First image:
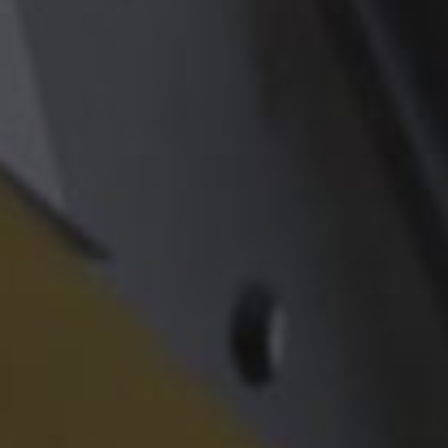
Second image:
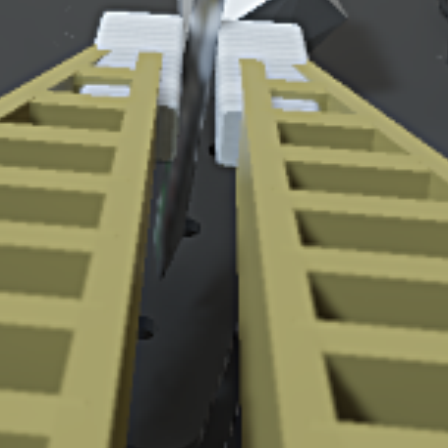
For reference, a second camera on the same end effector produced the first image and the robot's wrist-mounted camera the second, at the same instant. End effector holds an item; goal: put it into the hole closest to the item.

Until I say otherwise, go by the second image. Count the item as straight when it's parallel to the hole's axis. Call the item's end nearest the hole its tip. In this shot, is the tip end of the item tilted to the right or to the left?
It's tilted to the left.

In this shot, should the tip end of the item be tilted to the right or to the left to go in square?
It should be tilted to the right.

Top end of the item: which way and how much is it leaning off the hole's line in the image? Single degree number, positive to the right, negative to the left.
7°

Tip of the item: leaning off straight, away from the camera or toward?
Toward

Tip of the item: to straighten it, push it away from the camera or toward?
Away

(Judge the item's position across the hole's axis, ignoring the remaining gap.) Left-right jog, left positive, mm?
2.2 mm

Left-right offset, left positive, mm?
-2.2 mm

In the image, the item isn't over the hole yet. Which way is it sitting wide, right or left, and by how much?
Right, 2.2 mm
